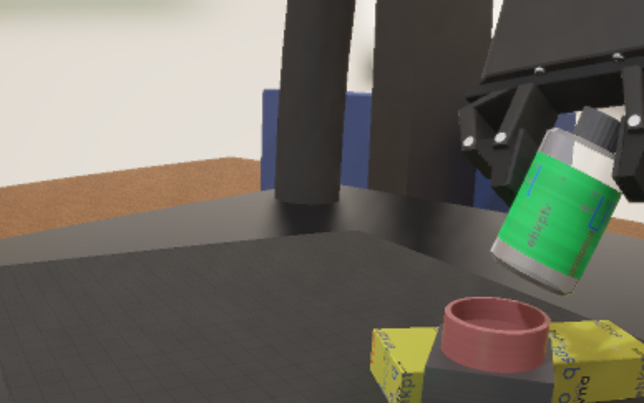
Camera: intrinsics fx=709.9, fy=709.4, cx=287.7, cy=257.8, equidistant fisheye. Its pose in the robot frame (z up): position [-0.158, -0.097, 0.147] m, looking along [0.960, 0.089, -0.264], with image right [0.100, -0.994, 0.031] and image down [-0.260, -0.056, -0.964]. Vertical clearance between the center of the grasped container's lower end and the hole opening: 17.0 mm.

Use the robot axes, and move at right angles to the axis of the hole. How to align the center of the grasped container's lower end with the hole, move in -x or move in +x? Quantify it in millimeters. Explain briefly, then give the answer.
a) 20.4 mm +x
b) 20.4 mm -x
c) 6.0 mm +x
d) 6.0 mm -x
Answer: Move right ≈ -10.1 mm, along [-0.24, -0.97, 0.00]
Move away from the camera ≈ 3.7 mm, along [0.97, -0.24, 0.00]
x: -10.1 × -0.24 + 3.7 × 0.97 = 6.0 mm
Answer: c

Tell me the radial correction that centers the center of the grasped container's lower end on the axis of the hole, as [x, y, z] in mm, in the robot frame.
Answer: [6.0, 8.9, 0.0]

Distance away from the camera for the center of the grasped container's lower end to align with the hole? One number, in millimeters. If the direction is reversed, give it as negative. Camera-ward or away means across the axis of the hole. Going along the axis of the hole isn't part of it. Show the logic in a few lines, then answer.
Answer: Leading end at (529, 276), hole at (498, 313)
Gap along the axis ≈ 17.0 mm
Pushed straight in, it lands at (523, 320)
Its miss has a component of 3.1 px toward the camera
Scale that way ≈ 0.85 px/mm
Offset = 3.1 / 0.85 = 3.6 mm
Answer: 3.6

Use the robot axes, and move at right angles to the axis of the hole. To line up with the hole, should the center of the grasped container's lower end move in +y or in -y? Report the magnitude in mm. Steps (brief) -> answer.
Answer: Move right ≈ -10.1 mm, along [-0.24, -0.97, 0.00]
Move away from the camera ≈ 3.7 mm, along [0.97, -0.24, 0.00]
y: -10.1 × -0.97 + 3.7 × -0.24 = 8.9 mm
Answer: 8.9 mm +y

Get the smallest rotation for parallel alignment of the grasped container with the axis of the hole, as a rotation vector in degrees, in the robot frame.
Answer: [-21, -2, 0]

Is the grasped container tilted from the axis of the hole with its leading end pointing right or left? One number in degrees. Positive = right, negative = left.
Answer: -20

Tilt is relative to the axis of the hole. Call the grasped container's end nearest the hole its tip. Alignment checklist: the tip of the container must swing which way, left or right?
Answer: right
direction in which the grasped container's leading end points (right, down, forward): [-0.39, 0.89, 0.24]
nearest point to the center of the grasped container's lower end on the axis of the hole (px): (503, 270)
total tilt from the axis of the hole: 21°
